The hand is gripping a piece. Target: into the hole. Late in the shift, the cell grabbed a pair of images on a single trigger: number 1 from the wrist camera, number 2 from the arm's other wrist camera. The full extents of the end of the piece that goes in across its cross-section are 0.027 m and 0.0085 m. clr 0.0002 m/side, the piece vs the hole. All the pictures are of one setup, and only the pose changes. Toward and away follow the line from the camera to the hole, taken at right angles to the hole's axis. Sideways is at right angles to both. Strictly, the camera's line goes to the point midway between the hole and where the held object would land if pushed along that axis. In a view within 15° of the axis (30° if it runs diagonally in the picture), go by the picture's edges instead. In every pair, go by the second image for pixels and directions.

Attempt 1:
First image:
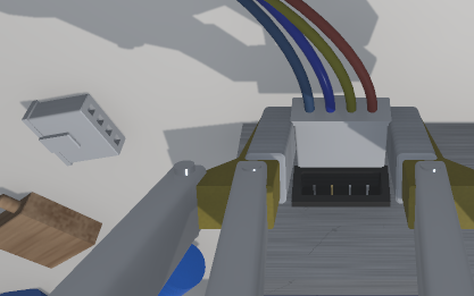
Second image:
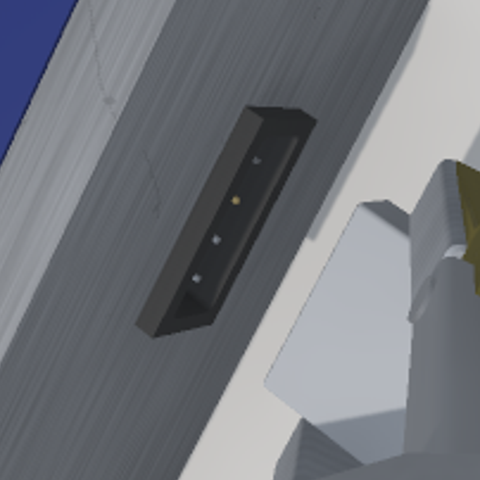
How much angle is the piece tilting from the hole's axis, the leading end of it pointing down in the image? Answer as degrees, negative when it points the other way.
0.0
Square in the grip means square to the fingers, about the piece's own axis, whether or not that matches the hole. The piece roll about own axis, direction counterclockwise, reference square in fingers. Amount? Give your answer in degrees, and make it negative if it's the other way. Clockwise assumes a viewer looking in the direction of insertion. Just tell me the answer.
0.0
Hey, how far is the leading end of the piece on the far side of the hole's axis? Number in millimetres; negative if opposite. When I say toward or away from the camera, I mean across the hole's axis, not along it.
0
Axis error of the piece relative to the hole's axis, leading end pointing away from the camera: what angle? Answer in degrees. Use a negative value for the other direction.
0.0

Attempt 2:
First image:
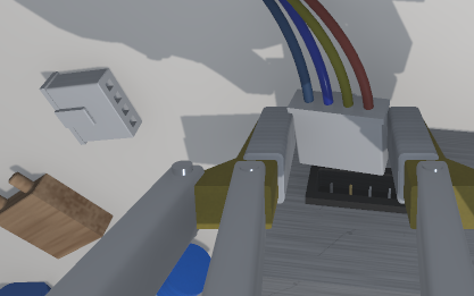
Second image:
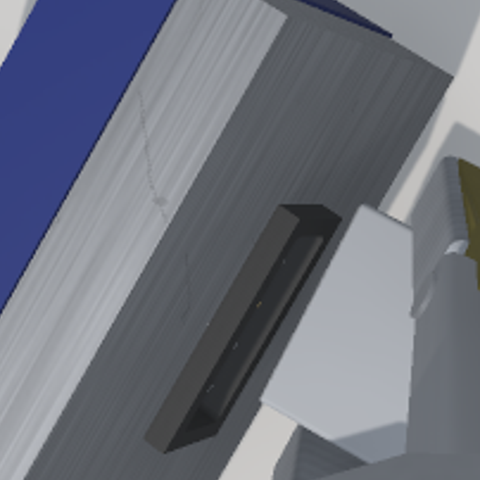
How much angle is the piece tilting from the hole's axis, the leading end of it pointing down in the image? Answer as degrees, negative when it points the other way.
6.3
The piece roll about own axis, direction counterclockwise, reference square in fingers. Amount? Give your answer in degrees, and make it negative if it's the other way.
-15.1
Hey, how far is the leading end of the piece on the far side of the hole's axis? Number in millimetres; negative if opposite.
4
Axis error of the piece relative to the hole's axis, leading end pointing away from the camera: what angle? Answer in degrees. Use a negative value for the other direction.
-3.3

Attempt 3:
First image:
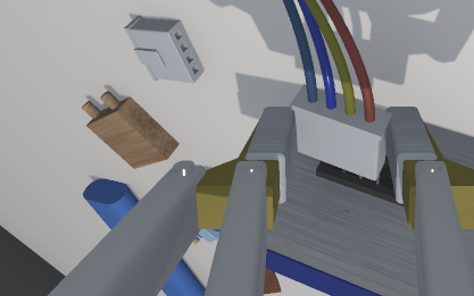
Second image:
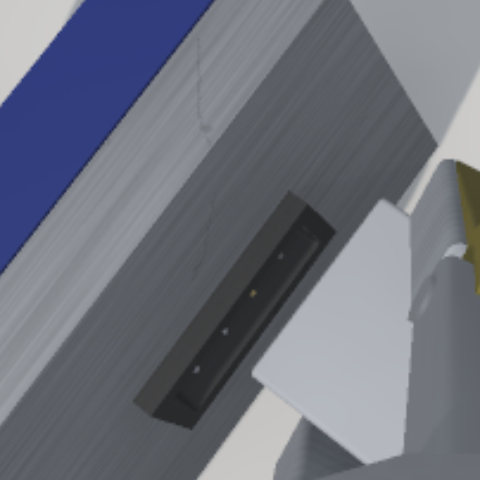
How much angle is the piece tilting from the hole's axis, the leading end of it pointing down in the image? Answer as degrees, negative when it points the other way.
0.0
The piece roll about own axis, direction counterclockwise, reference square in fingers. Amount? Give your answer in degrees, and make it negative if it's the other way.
-24.1
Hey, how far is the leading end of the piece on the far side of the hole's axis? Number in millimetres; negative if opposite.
-4
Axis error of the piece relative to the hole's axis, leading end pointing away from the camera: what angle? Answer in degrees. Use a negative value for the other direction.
0.0

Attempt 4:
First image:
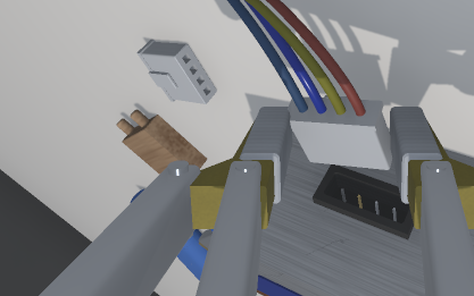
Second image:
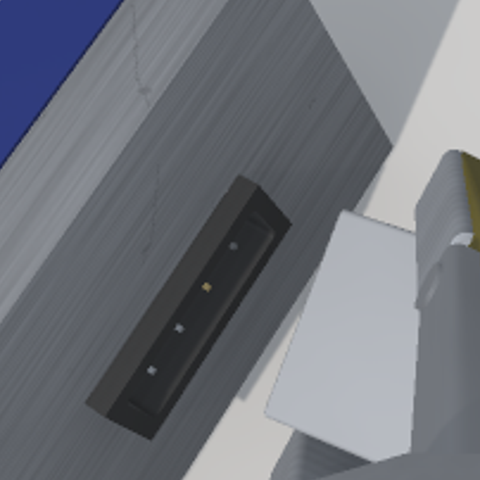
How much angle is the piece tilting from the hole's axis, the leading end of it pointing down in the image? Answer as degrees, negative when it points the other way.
8.3
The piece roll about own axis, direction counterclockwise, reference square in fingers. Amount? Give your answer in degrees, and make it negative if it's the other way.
-16.5
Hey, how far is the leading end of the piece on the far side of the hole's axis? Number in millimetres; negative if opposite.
7
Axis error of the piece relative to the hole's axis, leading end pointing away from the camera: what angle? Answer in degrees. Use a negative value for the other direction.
3.9

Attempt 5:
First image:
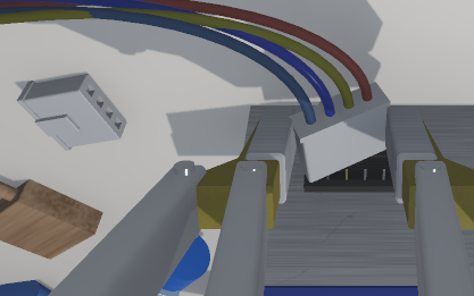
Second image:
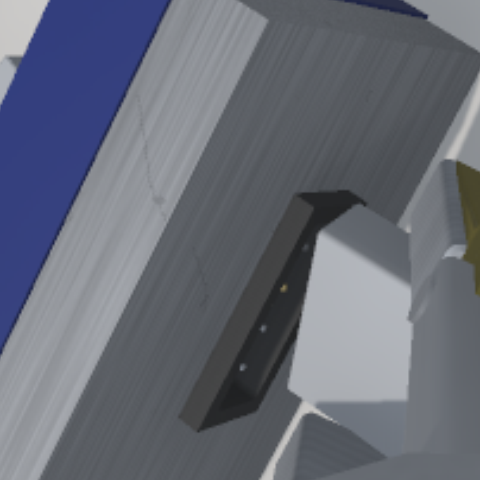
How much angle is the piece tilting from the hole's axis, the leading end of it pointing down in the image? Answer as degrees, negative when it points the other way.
3.3
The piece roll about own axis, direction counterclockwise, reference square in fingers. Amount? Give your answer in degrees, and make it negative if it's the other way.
25.8
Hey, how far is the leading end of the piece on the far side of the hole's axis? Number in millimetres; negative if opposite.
1
